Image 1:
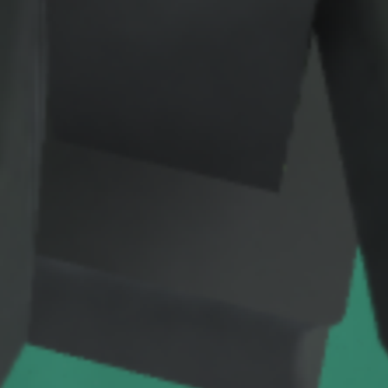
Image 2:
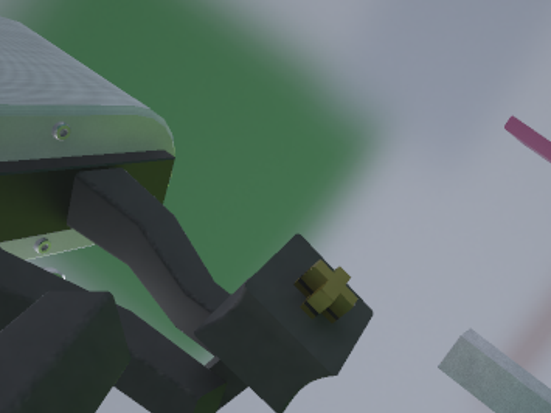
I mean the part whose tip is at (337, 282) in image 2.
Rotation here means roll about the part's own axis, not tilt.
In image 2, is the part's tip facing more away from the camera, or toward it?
toward

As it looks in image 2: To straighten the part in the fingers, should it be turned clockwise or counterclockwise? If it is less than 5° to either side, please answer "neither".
clockwise

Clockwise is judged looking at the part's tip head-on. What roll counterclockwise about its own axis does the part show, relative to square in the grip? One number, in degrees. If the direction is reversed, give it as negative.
15
